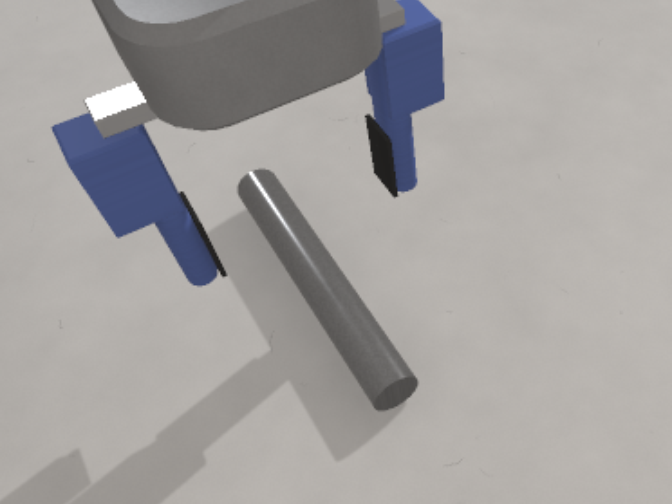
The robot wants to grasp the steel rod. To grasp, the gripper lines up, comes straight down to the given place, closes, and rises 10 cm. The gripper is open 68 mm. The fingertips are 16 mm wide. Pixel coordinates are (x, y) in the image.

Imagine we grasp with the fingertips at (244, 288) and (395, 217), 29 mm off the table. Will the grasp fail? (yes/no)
yes
